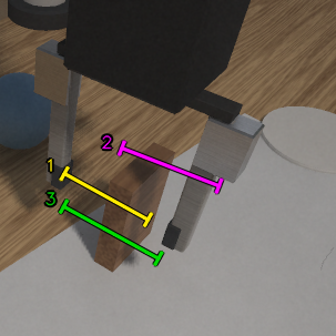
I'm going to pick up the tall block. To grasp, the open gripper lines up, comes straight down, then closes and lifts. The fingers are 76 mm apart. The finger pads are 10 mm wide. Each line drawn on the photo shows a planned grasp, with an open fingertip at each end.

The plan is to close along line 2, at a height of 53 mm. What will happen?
The fingers miss it, and close on air.
